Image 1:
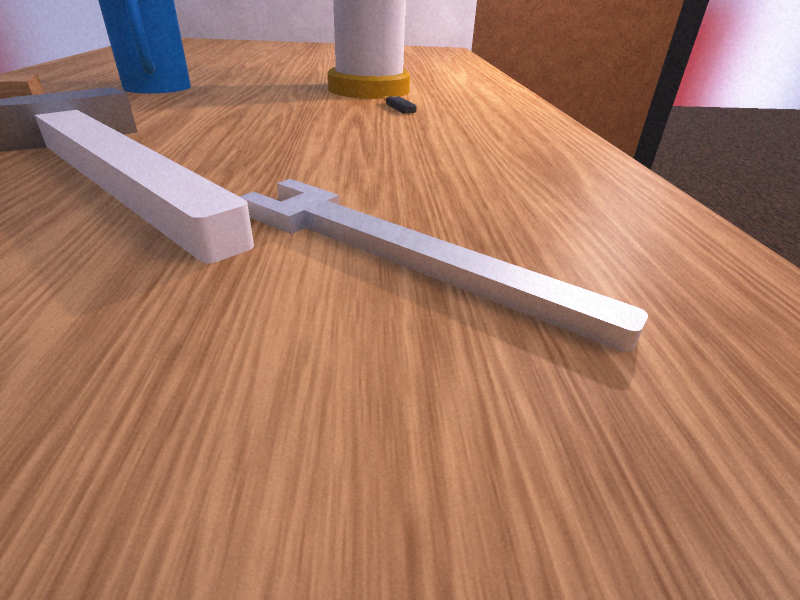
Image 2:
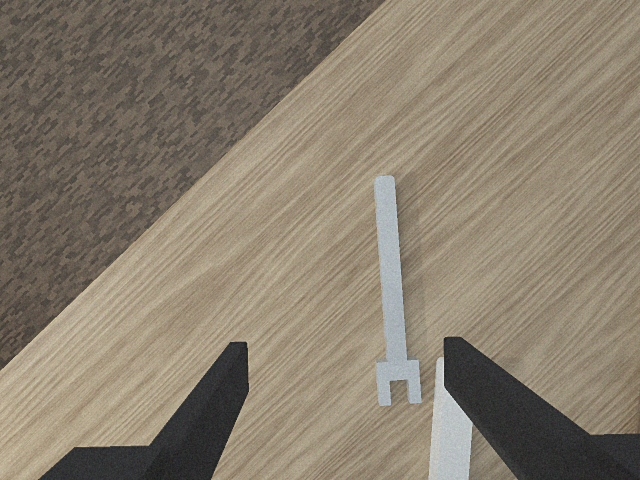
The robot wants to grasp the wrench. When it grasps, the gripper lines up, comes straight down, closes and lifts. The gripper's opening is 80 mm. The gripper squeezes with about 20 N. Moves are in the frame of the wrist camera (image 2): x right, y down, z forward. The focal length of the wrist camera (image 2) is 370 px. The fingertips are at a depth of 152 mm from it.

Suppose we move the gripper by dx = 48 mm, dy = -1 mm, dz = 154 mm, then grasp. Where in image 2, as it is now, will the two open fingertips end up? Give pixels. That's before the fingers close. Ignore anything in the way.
(342, 301) and (439, 299)

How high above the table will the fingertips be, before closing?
5 mm

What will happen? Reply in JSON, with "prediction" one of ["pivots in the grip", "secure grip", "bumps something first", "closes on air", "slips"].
{"prediction": "secure grip"}
